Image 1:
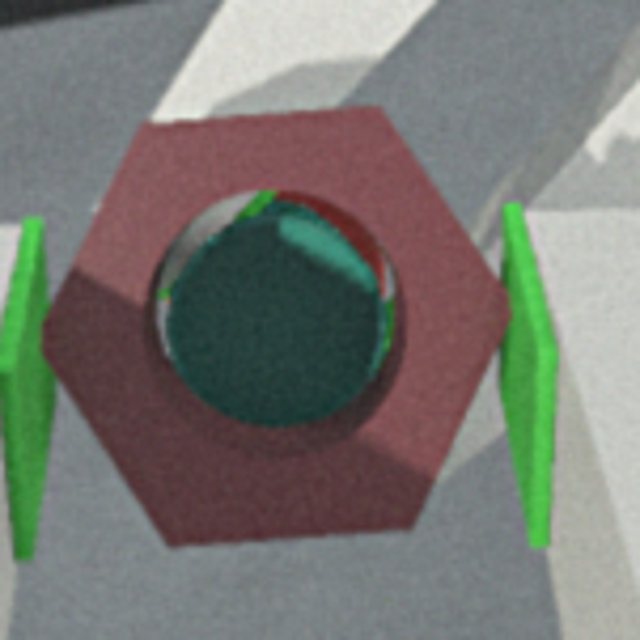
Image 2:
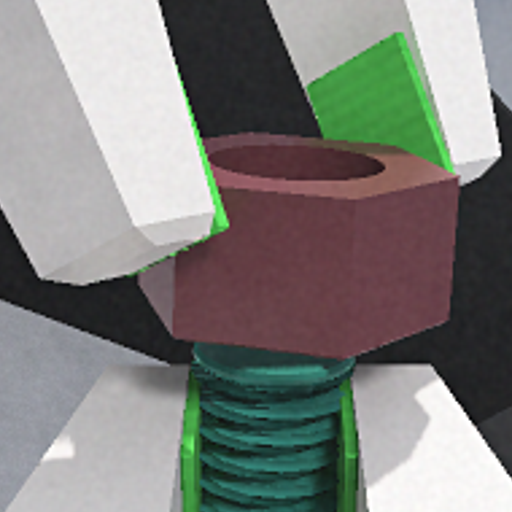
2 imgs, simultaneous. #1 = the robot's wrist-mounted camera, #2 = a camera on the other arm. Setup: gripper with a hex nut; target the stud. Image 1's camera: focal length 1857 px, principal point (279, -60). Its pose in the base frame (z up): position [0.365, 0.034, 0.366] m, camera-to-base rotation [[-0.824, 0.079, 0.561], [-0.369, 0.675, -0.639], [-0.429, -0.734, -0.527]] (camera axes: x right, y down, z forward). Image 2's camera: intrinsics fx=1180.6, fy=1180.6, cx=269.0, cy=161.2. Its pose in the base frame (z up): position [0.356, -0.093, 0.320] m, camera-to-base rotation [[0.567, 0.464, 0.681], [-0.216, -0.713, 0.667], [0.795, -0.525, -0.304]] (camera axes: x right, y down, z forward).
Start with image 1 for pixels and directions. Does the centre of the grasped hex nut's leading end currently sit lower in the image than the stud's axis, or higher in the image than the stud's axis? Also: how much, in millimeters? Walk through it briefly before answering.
Leading end at (276, 306), stud at (276, 325)
Gap along the axis ≈ 4.5 mm
Pushed straight on, it lands at (276, 301)
Its miss has a component of 24.2 px toward the top of the picture
Scale that way ≈ 14.4 px/mm
Offset = 24.2 / 14.4 = 1.7 mm
So: Higher, 1.7 mm
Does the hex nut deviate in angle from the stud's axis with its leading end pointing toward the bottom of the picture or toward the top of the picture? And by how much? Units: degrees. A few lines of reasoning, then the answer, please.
Leading end at (276, 306)
10 mm back along its center line: (275, 318)
If it were straight, that would be at (276, 318)
The difference has a component of 0.7 px toward the bottom of the picture
At about 16.17 px/mm, that's 0.7 / 16.17 = 0.0 mm
Its rear end leans asin(0.0 / 10) = 0° that way
So: 0°
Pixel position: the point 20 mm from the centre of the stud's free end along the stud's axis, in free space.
(277, 353)
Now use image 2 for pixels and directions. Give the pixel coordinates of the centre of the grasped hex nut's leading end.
(288, 304)
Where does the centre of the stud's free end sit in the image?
(274, 345)
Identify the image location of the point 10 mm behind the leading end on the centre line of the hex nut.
(294, 200)
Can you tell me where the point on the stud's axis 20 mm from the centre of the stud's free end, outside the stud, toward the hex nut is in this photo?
(283, 138)
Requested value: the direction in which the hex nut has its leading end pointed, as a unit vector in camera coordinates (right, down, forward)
[-0.05, 0.98, 0.20]
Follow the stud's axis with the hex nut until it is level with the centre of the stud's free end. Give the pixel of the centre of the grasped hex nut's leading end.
(286, 350)
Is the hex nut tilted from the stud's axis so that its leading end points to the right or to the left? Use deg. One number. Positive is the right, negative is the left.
0
